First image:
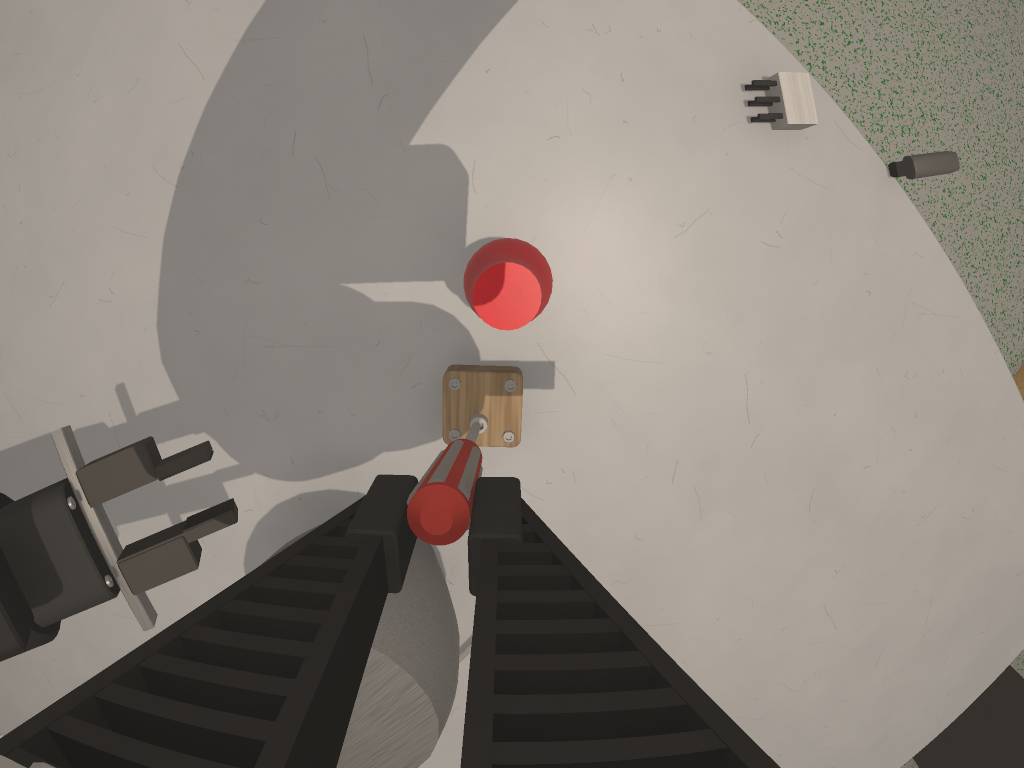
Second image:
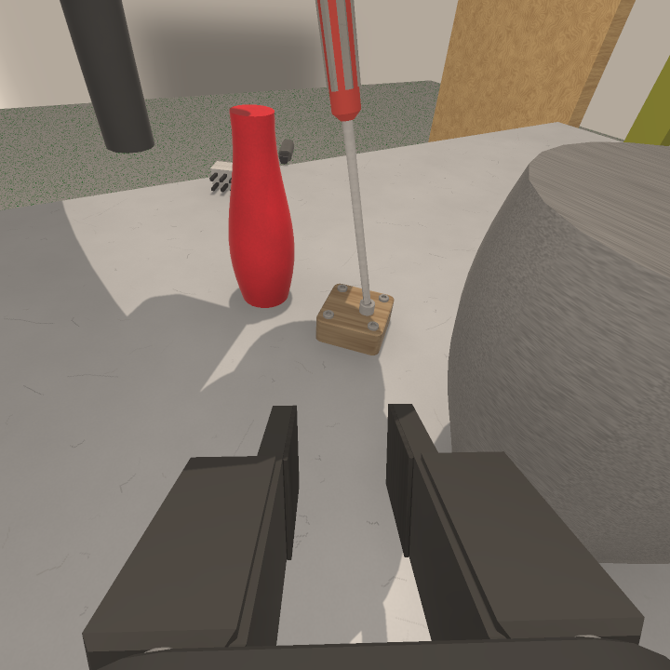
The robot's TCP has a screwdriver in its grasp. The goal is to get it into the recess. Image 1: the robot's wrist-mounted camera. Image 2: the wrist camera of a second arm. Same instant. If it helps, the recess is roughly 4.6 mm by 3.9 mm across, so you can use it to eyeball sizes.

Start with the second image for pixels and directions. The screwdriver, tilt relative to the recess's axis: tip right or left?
right

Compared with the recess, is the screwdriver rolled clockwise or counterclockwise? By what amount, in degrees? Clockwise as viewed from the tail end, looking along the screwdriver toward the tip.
Unclear from this view: somewhere between 20.0° clockwise and 7.0° counterclockwise. A closer look or another angle would help.

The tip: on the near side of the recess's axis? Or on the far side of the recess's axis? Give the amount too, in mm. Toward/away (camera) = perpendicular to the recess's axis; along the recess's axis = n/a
near side, 0.9 mm

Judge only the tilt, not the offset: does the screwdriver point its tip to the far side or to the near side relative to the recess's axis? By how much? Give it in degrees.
near side, 2.5°

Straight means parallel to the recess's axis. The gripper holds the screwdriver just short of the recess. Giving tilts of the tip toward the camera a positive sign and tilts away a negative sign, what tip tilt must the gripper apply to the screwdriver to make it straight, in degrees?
-2.5°

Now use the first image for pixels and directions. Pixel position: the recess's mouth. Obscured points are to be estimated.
(478, 426)

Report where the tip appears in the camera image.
(476, 426)

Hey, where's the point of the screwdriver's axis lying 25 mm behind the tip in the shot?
(473, 432)

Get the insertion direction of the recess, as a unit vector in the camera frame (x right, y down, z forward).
[-0.01, -0.25, 0.97]

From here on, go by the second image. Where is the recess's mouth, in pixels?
(367, 302)

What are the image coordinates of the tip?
(367, 302)

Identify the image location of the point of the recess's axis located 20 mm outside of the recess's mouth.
(372, 268)

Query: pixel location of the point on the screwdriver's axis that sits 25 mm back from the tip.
(362, 258)

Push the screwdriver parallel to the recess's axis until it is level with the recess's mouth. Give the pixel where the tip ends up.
(367, 303)

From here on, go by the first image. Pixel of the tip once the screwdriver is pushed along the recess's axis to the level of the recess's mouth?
(476, 425)
